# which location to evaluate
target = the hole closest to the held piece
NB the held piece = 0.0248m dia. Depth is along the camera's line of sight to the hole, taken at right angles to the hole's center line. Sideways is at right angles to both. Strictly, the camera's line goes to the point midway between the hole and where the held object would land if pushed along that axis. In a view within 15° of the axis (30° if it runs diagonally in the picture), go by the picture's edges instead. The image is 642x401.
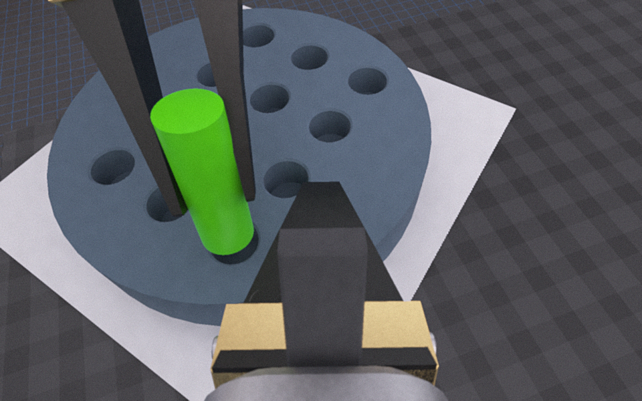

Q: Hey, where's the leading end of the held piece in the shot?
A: [227, 232]
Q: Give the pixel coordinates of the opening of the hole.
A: [233, 240]
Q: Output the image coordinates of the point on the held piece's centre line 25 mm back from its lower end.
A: [216, 198]
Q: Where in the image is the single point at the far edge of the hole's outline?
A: [224, 221]
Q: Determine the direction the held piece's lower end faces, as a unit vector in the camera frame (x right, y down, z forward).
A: [0.02, 0.64, 0.76]
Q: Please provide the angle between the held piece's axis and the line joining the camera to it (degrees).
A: 38.0
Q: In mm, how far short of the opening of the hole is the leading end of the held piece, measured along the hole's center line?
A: 13.3 mm
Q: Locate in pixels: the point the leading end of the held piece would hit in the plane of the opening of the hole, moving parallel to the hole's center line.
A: [233, 245]
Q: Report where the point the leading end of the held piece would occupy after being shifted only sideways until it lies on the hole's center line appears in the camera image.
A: [227, 228]
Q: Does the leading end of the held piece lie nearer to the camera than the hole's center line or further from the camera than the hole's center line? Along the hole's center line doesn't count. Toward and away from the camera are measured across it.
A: nearer
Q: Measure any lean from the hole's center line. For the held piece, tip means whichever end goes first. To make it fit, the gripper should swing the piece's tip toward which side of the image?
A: Right
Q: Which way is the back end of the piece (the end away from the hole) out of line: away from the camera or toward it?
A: Away from the camera
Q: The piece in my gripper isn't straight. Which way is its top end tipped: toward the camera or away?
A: Away from the camera.
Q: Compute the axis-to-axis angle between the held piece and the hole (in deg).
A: 8.2
